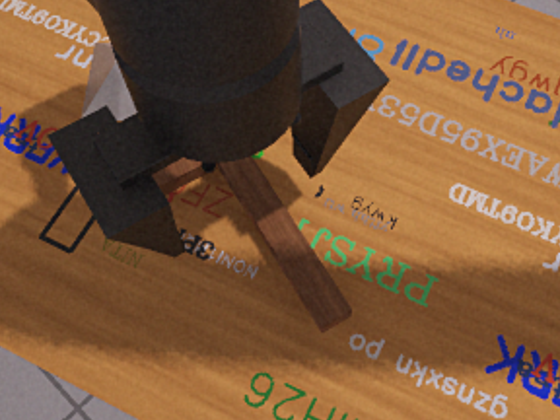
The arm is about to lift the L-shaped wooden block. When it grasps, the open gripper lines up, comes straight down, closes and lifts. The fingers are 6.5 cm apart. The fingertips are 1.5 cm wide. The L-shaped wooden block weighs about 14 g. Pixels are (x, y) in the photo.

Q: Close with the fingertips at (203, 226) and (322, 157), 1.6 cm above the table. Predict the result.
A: The fingers miss it, and close on air.
